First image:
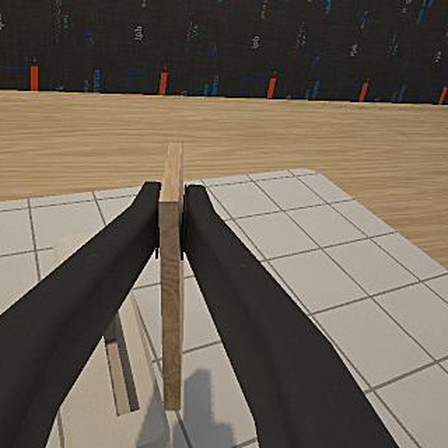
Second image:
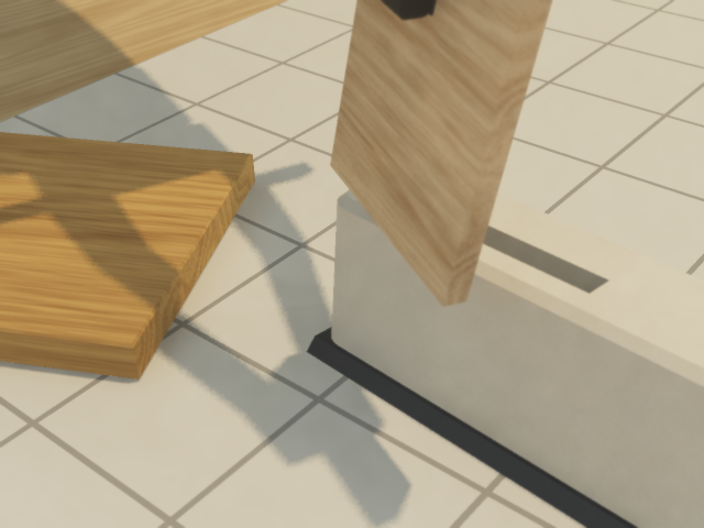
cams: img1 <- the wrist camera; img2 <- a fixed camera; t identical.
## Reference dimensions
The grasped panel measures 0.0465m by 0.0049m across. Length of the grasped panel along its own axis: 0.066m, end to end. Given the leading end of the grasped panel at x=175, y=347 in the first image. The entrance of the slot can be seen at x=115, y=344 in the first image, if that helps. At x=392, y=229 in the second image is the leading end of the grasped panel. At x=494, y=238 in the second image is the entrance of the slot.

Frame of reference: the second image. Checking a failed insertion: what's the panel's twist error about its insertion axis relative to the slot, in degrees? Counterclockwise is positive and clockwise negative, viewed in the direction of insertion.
-19.1°

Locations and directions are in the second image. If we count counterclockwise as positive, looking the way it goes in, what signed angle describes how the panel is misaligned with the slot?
-19.1°

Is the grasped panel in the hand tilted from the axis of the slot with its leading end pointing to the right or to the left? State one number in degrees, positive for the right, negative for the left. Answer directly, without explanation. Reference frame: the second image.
-6.9

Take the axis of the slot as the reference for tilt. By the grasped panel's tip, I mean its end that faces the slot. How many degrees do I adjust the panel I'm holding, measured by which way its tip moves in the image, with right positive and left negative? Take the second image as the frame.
6.9°

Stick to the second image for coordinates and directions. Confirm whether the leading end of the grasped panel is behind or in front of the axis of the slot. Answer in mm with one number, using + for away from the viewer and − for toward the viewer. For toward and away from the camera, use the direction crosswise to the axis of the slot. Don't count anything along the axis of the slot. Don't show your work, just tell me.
-8.6

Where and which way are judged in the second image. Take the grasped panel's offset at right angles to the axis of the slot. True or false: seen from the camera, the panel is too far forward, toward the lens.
True

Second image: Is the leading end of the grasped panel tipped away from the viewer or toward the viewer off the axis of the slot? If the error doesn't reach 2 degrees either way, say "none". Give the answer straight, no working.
away
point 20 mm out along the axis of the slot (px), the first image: x=113, y=301
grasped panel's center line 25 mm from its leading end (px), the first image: x=174, y=283
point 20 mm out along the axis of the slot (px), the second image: x=506, y=146
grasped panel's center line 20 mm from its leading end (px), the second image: x=412, y=138
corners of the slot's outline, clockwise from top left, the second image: x=392, y=201, x=413, y=191, x=609, y=280, x=589, y=293
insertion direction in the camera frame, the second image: [-0.04, 0.86, 0.51]
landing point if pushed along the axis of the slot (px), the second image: x=391, y=249
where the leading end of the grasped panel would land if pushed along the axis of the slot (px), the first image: x=175, y=356

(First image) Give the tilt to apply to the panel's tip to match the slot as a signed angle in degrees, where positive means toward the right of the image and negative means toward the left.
-1.7°

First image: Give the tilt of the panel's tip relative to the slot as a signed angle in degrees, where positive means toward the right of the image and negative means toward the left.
+1.7°
